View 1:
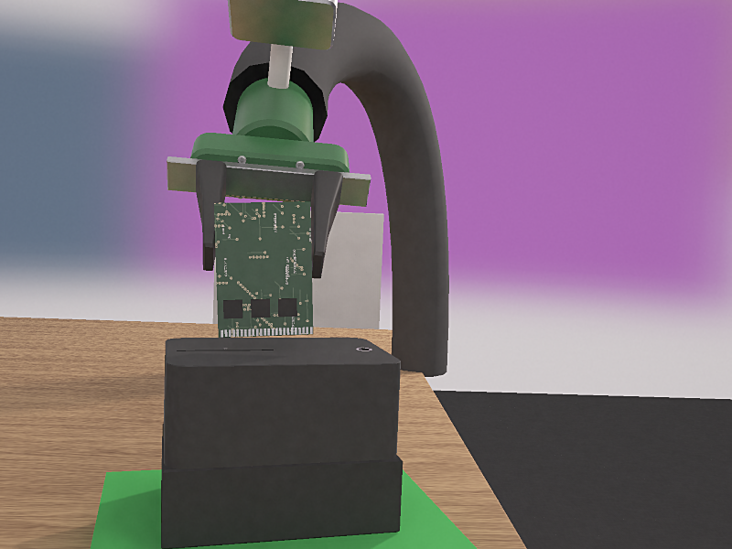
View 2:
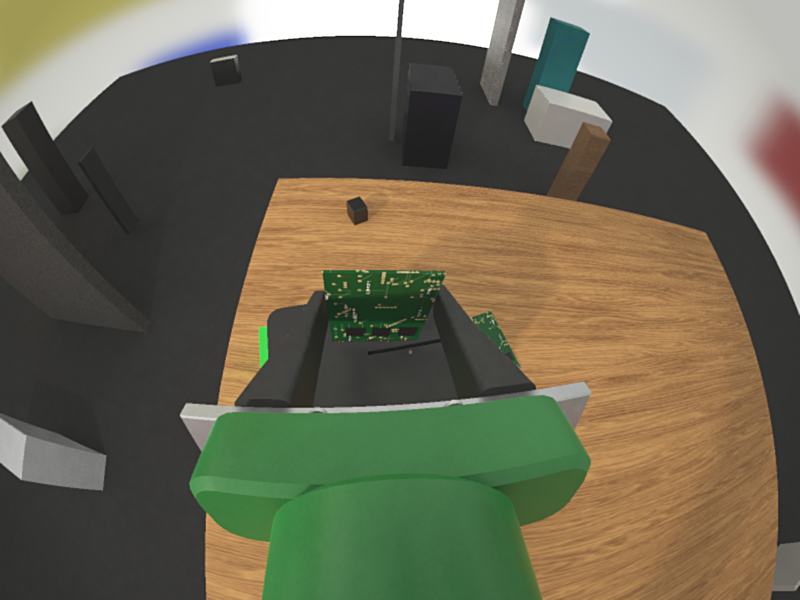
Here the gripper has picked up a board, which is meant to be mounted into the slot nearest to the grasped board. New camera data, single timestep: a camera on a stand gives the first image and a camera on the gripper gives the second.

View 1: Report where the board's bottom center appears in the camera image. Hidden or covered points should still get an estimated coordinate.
(266, 335)
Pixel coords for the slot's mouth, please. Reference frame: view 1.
(226, 350)
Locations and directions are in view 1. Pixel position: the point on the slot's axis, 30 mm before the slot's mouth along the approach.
(227, 293)
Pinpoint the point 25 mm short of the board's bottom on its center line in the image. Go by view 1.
(264, 288)
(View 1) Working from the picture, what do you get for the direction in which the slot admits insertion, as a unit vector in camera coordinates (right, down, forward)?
[-0.04, 1.00, 0.07]
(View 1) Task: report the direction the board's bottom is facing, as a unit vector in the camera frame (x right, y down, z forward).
[0.02, 1.00, 0.09]
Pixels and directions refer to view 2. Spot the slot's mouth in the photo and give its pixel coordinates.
(409, 346)
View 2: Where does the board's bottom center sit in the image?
(374, 340)
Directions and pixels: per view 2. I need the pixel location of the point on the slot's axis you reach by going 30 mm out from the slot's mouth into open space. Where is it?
(414, 325)
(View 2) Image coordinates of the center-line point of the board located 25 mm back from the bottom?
(377, 321)
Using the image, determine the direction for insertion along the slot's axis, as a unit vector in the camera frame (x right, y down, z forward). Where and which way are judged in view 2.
[-0.06, 0.50, 0.86]
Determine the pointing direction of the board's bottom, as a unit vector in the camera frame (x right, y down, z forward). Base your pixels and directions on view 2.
[-0.12, 0.51, 0.85]
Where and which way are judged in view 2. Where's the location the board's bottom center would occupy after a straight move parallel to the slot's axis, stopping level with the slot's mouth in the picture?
(374, 345)
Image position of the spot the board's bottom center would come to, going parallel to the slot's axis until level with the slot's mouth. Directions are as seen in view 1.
(265, 351)
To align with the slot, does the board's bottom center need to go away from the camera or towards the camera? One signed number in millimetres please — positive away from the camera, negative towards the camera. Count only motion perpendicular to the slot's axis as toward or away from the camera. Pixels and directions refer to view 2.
2.6
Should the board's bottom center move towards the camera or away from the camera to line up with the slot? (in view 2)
Away
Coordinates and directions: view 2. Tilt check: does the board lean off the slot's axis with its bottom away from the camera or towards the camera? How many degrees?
Towards, 1°
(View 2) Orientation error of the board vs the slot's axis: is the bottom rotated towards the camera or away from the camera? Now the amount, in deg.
Towards, 1°
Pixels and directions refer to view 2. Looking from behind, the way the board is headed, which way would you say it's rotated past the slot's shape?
Clockwise.
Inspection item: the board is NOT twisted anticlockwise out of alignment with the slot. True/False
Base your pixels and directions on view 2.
True
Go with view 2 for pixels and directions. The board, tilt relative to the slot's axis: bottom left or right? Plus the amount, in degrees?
Left, 3°
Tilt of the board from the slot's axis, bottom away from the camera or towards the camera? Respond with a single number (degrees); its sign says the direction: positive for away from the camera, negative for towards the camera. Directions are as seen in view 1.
0
